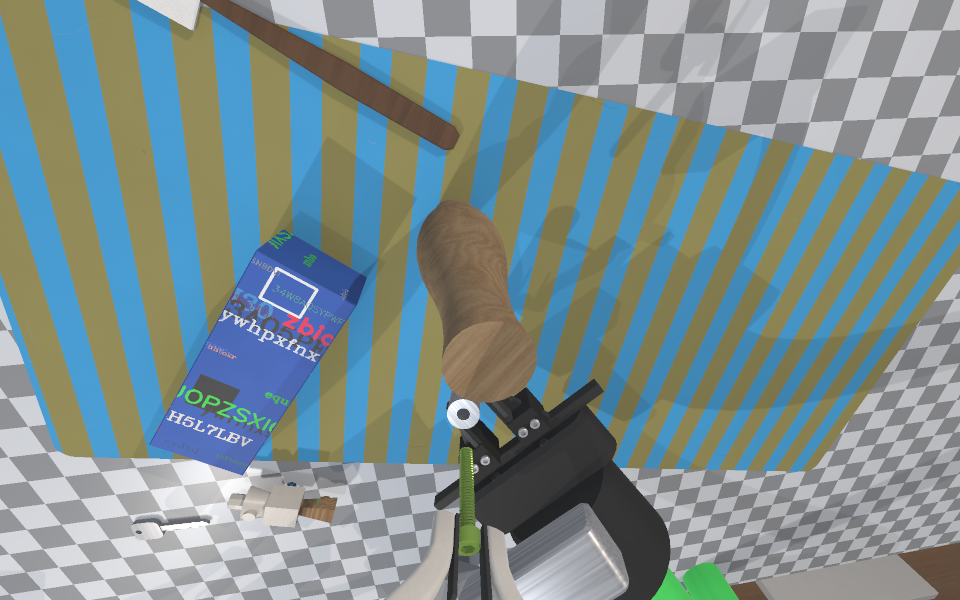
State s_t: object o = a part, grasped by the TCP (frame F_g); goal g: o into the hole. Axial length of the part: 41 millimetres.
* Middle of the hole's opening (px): (463, 414)
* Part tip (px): (466, 451)
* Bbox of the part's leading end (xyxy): [459, 446, 472, 455]
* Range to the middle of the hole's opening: 20.0 cm
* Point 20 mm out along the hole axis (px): (460, 436)
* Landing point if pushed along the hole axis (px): (468, 421)
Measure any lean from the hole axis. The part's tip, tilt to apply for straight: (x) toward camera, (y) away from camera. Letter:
y
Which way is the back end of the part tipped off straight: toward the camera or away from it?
The back end is tipped away from the camera.
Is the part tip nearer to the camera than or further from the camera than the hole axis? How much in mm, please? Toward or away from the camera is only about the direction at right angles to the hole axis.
3.4 mm further
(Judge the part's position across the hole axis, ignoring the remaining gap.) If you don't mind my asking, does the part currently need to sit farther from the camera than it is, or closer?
closer
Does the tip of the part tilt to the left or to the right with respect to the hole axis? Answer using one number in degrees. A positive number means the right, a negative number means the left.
-6
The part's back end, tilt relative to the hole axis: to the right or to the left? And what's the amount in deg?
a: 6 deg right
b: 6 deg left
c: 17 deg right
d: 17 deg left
a
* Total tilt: 18 deg
